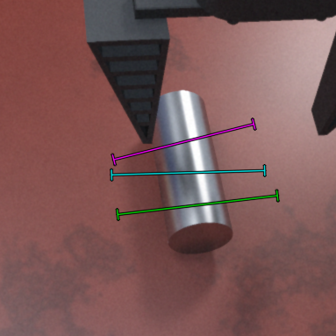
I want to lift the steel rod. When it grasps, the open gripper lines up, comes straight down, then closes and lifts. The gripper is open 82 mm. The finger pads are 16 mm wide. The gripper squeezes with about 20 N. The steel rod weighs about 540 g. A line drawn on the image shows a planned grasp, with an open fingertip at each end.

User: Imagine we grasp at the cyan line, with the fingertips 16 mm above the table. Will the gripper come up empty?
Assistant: No
